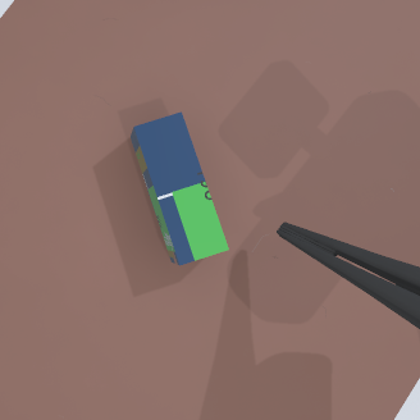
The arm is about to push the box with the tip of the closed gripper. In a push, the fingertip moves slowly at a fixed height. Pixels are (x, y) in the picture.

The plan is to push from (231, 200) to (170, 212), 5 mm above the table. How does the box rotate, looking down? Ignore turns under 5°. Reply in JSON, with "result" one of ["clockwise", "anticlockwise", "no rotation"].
{"result": "clockwise"}

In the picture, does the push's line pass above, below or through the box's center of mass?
Below it

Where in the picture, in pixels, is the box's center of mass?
(176, 189)

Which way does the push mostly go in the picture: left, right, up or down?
left
